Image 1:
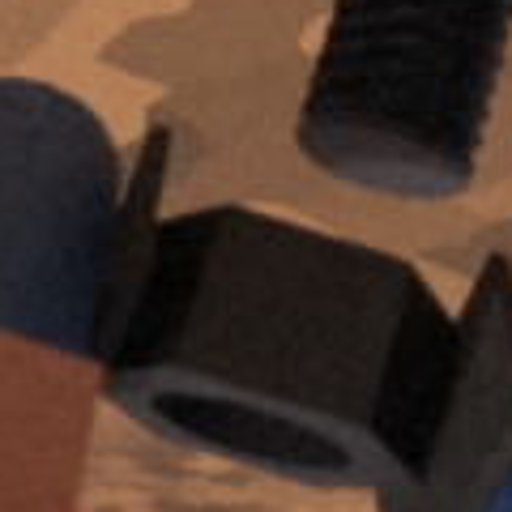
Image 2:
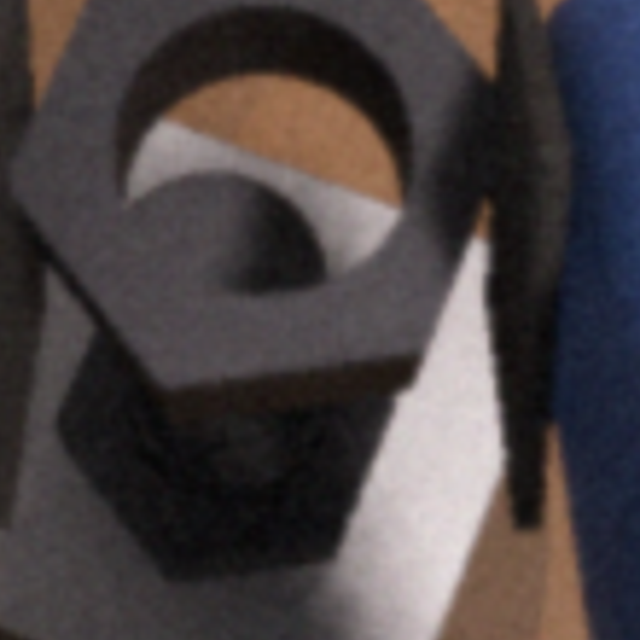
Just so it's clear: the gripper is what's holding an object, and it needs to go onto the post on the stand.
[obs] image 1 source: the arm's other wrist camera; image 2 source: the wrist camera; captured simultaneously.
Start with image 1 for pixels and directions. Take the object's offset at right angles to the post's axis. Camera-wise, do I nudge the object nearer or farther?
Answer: nearer
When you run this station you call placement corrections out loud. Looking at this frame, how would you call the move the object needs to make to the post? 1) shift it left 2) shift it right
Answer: 2
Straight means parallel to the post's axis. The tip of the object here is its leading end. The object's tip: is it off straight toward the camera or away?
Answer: Away, by 2°.
